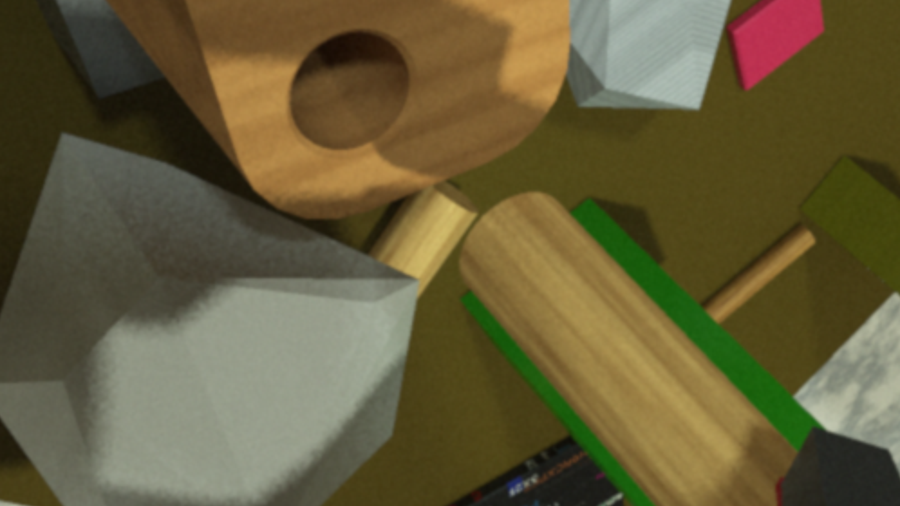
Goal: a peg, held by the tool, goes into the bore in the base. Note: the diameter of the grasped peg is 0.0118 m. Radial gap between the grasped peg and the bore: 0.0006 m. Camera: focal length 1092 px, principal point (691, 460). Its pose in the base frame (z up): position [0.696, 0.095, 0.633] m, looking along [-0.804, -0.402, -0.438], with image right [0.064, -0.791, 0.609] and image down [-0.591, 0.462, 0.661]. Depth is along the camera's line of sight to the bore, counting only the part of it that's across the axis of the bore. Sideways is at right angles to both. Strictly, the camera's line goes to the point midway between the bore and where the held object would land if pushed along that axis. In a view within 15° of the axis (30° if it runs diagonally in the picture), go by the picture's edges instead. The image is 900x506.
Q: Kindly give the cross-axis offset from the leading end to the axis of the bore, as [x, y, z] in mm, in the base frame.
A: [3.9, 3.8, 0.0]

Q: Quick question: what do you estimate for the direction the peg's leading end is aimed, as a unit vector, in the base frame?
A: [0.04, 0.00, -1.00]

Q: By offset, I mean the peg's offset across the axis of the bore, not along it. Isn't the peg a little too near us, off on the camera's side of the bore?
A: No

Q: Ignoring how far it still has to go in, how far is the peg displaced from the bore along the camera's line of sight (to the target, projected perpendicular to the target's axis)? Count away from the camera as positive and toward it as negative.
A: +5.2 mm

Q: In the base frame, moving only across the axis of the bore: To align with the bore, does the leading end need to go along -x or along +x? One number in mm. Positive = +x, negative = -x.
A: 3.9

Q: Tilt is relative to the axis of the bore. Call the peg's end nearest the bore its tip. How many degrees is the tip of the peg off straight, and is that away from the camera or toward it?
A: 2°, toward the camera

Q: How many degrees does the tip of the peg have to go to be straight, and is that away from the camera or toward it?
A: 2°, away from the camera

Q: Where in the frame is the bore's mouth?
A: (354, 96)

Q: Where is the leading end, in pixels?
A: (513, 244)

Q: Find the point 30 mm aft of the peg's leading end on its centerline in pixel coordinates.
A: (706, 457)

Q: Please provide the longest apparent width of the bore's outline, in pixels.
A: 128 px

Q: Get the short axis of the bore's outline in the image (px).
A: 108 px

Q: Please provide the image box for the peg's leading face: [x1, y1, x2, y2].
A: [459, 192, 564, 293]

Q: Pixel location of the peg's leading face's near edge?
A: (485, 213)

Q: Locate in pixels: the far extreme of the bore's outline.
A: (389, 134)

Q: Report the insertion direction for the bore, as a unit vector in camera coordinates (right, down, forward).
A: [-0.61, -0.66, 0.44]

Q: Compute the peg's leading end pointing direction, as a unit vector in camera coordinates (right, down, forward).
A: [-0.61, -0.68, 0.40]

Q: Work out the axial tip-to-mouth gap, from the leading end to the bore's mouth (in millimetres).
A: 23.3 mm
